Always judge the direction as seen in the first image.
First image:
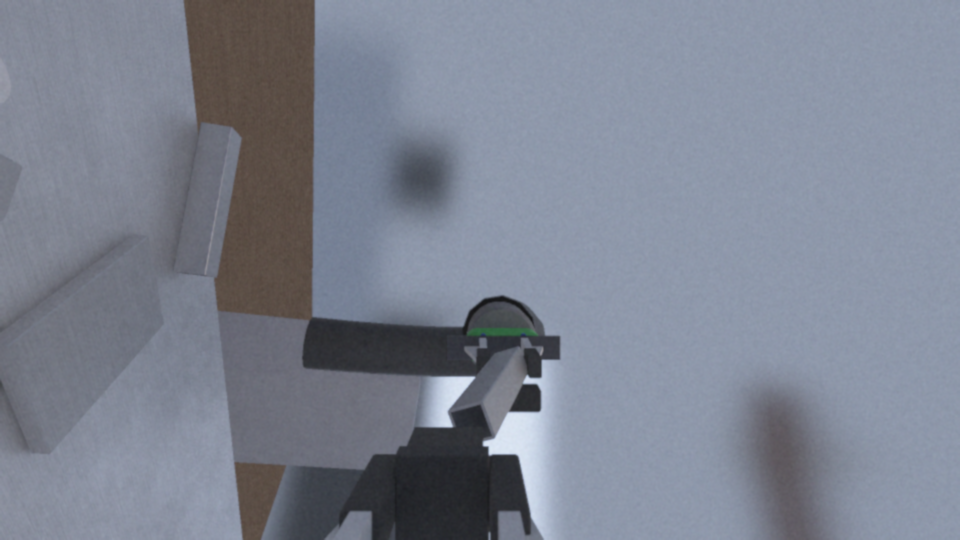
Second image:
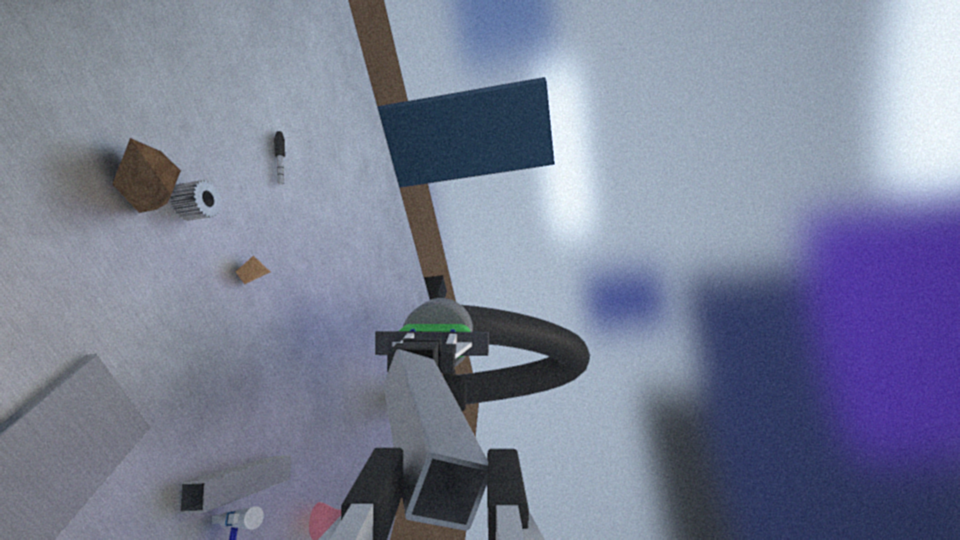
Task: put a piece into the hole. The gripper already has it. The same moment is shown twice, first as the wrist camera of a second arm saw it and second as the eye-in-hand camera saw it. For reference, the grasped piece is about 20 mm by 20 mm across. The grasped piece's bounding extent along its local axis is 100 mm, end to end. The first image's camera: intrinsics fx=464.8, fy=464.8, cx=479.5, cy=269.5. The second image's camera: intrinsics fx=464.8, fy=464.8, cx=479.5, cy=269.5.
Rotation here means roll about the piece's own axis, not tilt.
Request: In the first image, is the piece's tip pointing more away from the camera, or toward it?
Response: toward
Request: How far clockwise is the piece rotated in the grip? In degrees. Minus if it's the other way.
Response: -21
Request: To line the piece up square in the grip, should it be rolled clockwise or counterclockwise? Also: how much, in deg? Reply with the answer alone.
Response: 21° clockwise
